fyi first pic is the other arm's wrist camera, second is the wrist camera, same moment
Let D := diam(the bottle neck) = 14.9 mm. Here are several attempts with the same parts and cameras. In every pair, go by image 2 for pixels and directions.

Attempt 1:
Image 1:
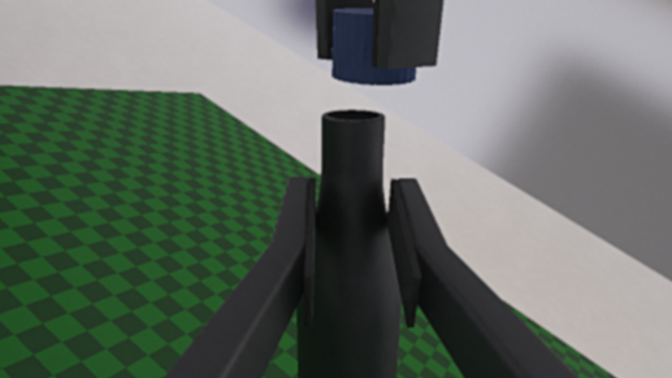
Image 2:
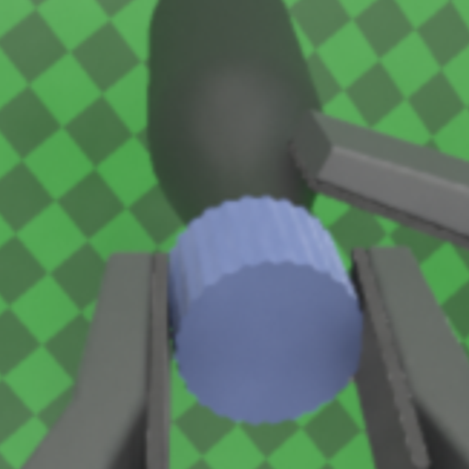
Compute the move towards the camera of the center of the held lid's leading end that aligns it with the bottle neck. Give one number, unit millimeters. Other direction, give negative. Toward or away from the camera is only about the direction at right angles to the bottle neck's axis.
-6.4
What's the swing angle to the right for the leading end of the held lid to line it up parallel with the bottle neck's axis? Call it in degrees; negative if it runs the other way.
+4
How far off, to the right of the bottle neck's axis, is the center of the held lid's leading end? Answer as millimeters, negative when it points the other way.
-0.9
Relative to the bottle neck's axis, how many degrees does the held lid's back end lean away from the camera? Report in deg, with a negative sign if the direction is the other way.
+1
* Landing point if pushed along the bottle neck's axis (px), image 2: (246, 243)
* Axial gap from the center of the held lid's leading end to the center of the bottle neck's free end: 8.0 mm

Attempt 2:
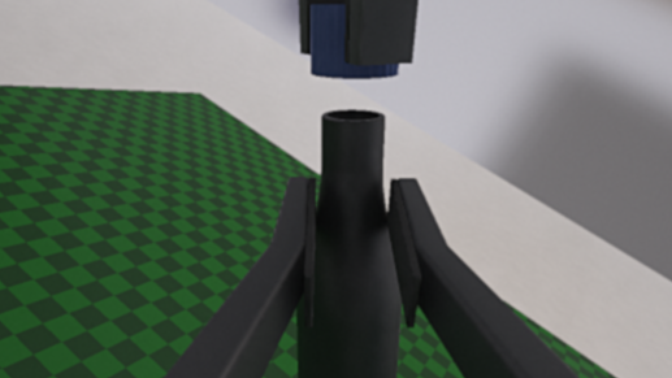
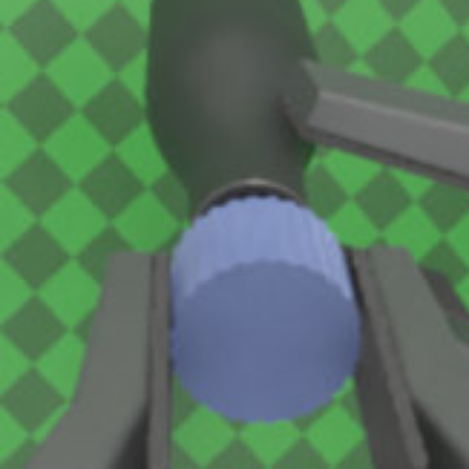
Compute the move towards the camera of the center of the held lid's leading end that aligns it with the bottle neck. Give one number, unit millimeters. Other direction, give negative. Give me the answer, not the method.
0.0
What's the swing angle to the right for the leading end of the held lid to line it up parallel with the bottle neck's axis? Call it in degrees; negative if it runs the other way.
0
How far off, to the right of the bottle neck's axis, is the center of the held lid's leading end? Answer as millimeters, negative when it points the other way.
0.0
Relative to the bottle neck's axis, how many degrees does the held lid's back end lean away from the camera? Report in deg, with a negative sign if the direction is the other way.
0
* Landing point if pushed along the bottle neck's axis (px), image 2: (252, 239)
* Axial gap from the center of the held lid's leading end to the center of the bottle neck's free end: 9.3 mm
